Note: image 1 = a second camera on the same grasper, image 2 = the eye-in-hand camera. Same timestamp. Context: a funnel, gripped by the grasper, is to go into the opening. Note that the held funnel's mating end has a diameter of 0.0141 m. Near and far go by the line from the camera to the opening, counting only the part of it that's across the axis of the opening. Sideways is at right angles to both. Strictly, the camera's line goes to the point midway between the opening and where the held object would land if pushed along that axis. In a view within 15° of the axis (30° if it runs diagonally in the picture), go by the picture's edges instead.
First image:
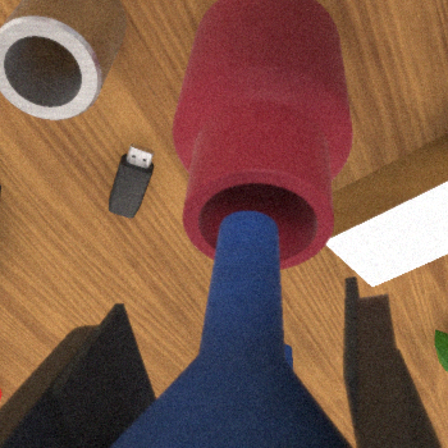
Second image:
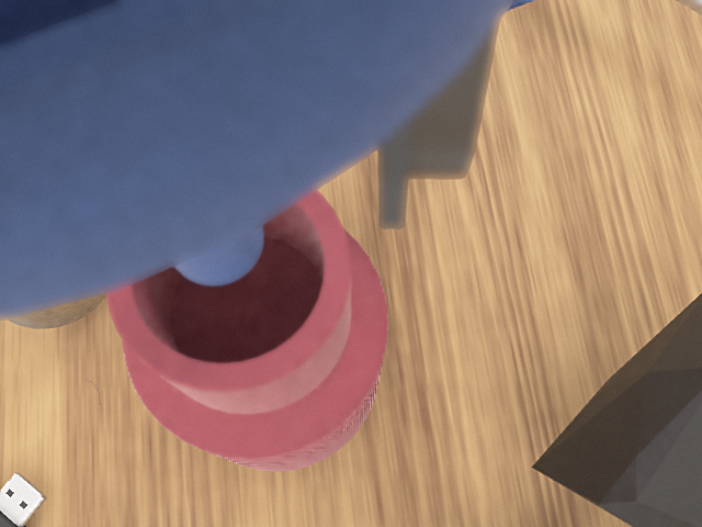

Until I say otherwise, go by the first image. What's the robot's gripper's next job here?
It's lined up and straight, so guide it straight in.
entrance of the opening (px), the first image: (257, 226)
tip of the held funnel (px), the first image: (248, 231)
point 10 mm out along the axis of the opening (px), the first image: (256, 266)
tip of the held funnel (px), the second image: (215, 240)
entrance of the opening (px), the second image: (227, 267)
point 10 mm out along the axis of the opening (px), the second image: (212, 238)
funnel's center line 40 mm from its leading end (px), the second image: (108, 25)
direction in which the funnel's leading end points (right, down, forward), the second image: [0.01, 0.32, 0.95]
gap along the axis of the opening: 3 mm
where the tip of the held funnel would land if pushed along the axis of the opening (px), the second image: (220, 249)
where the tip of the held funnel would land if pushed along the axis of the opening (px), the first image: (249, 219)
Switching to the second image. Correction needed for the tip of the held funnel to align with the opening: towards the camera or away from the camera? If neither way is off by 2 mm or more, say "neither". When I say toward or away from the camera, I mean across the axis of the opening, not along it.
towards
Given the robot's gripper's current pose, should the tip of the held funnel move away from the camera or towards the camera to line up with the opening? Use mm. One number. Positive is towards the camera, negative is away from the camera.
+3
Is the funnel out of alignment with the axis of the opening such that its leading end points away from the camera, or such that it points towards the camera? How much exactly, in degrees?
0.0°
